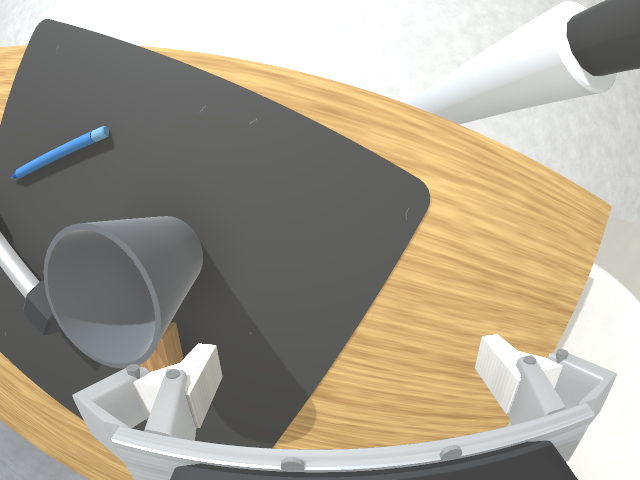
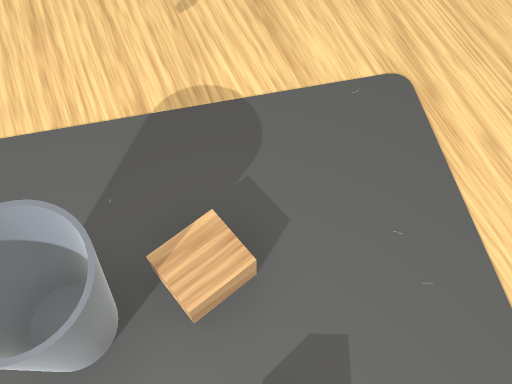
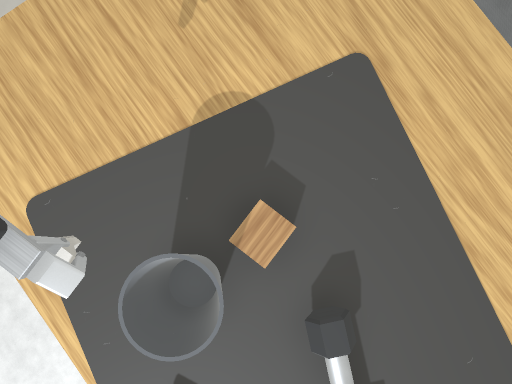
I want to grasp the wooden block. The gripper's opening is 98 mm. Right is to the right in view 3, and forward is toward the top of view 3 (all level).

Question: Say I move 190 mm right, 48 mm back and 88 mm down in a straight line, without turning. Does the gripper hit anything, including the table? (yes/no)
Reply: yes
